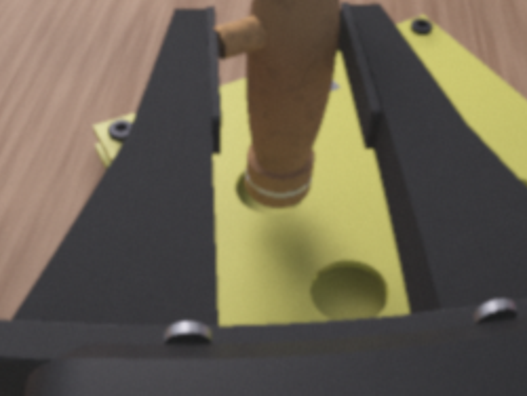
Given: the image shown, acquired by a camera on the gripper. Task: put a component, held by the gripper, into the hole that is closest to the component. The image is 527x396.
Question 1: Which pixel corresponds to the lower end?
(277, 185)
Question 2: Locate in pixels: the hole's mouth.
(270, 187)
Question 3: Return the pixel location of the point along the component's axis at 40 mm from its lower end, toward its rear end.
(292, 41)
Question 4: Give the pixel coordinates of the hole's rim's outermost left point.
(235, 184)
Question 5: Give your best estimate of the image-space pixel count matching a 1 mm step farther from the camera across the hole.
3.2
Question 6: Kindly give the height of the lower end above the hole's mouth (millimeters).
8 mm
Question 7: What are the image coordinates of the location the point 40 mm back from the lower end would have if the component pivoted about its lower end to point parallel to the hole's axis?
(292, 41)
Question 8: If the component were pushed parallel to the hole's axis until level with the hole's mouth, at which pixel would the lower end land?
(275, 207)
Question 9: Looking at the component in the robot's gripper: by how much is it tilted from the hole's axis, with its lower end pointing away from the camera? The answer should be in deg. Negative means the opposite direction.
0
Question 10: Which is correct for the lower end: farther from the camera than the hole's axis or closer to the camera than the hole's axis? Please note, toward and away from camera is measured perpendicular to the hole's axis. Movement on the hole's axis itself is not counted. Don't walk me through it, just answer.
closer
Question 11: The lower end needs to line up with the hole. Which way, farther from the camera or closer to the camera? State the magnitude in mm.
farther, 6 mm
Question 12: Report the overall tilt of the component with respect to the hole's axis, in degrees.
0°
